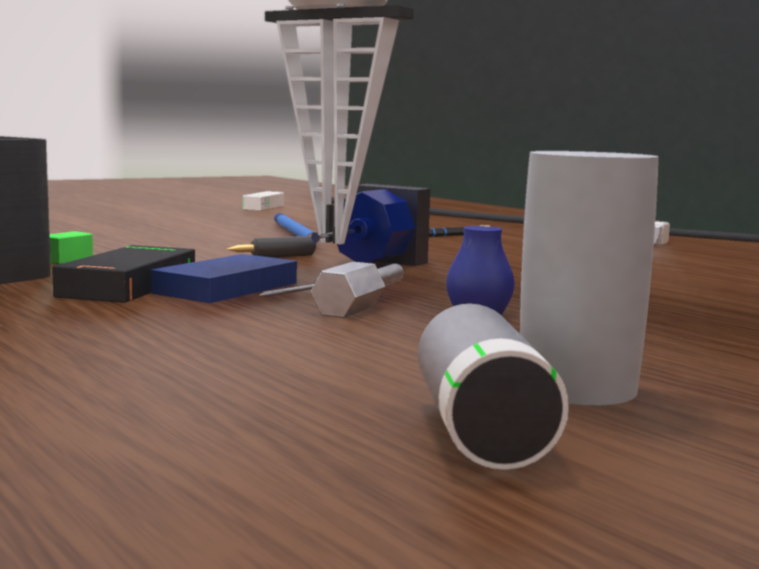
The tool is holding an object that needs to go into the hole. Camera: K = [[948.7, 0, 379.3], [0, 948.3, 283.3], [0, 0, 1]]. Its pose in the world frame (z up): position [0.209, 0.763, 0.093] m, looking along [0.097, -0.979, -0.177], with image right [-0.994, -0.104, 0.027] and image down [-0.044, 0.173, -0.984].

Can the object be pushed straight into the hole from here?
Yes. It's lined up and straight, so slide it straight in.

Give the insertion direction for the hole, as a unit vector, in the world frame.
[-0.45, -0.89, 0.00]

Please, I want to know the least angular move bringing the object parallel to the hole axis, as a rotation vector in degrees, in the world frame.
[0, 0, 0]

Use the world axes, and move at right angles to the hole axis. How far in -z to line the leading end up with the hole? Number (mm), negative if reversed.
0
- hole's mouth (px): (357, 229)
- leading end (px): (355, 230)
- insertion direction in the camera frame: [0.54, -0.13, 0.83]
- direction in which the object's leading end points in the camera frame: [0.54, -0.14, 0.83]
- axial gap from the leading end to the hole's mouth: 3 mm
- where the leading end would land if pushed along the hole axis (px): (357, 230)
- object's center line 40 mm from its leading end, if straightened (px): (315, 237)
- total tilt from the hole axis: 0°
